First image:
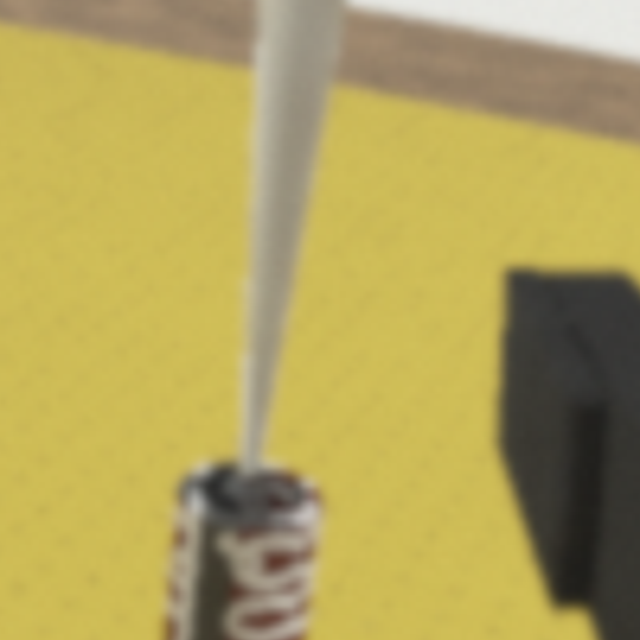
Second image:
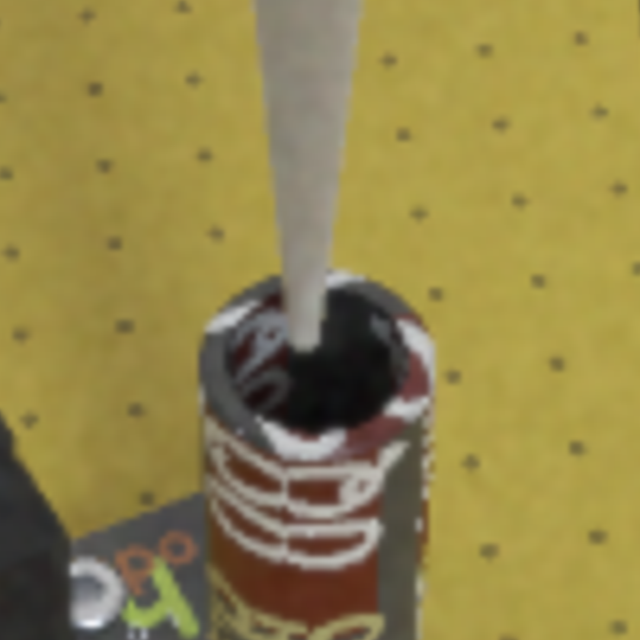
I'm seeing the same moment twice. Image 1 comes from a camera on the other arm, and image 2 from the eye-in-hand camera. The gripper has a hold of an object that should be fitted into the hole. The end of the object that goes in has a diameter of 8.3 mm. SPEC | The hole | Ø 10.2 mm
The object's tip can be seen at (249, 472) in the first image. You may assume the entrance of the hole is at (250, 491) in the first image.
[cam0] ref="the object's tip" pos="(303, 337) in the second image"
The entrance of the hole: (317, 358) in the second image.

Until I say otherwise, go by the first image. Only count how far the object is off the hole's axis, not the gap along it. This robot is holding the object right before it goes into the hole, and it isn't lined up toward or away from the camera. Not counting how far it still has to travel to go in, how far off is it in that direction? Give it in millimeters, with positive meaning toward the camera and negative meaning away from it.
+1 mm

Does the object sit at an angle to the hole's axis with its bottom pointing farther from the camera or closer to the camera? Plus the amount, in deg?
0°

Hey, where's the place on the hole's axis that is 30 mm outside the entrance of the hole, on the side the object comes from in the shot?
(287, 168)

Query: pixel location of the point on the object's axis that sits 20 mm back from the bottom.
(273, 259)

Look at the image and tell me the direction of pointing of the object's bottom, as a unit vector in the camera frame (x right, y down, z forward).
[-0.10, 0.93, 0.36]

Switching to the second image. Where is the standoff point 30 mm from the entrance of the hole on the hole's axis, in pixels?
(319, 12)

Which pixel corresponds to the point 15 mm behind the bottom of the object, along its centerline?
(305, 172)

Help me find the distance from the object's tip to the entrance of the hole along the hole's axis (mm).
2

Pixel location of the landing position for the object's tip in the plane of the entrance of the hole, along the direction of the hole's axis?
(303, 359)

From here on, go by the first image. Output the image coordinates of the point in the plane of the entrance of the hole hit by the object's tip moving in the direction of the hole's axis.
(247, 494)
